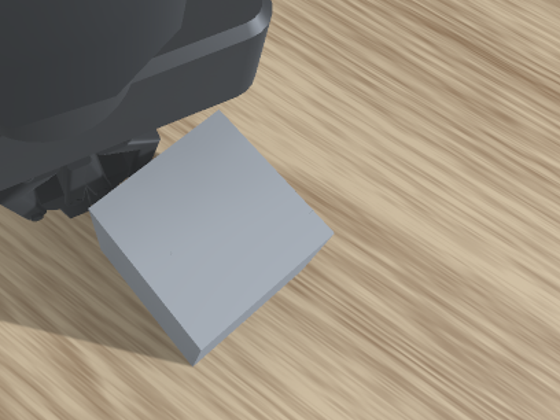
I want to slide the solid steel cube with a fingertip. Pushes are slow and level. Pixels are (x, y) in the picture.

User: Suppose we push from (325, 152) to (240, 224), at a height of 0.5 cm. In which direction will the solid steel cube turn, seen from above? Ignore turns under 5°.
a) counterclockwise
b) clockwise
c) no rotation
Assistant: c
